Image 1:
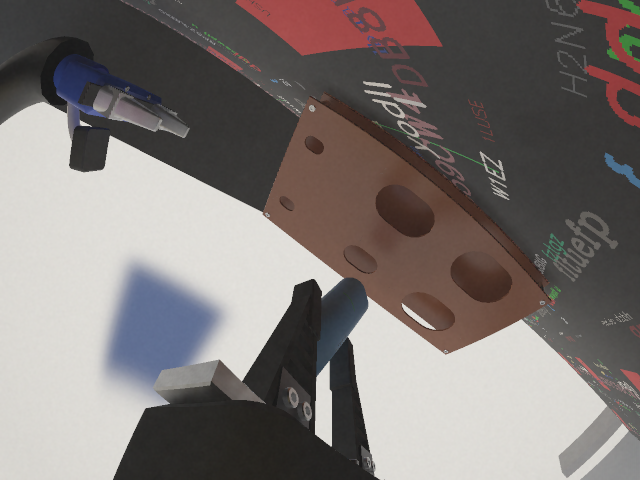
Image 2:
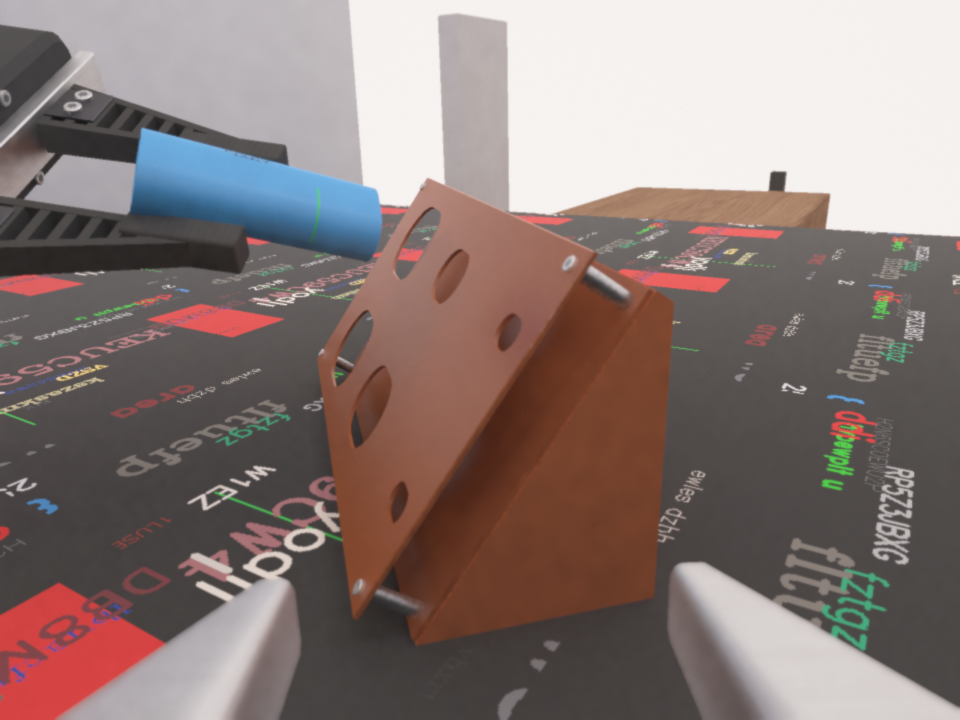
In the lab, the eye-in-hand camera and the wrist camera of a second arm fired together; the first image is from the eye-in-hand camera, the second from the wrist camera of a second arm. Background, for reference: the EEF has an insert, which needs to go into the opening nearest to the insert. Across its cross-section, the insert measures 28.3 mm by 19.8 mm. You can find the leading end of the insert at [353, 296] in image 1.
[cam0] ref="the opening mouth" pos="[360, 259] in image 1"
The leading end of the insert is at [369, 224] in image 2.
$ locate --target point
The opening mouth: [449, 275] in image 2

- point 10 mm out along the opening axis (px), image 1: [355, 268]
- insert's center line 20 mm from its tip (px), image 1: [340, 310]
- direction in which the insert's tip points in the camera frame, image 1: [0.47, -0.24, 0.85]
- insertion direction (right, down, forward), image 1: [0.48, -0.55, 0.69]
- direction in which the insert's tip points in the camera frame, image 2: [0.87, 0.13, 0.47]
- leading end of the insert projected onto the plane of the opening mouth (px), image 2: [444, 270]
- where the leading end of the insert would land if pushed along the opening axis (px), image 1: [369, 267]

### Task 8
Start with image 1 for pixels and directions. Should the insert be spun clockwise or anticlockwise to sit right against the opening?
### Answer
anticlockwise

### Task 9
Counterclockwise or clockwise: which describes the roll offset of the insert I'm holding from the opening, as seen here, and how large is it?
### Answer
Clockwise, 34°.

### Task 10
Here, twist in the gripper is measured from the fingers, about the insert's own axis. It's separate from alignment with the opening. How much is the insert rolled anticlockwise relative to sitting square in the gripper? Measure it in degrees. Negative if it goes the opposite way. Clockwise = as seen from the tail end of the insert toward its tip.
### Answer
0

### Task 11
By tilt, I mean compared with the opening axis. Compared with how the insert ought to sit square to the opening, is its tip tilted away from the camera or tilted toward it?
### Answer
Away from the camera

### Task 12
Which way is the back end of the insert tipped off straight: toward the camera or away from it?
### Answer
The back end is tipped toward the camera.

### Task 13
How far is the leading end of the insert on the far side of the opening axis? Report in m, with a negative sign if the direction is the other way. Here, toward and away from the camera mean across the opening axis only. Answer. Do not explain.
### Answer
0.0018

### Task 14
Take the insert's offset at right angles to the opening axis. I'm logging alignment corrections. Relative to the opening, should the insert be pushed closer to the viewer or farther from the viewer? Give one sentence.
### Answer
It should be pushed closer to the viewer.
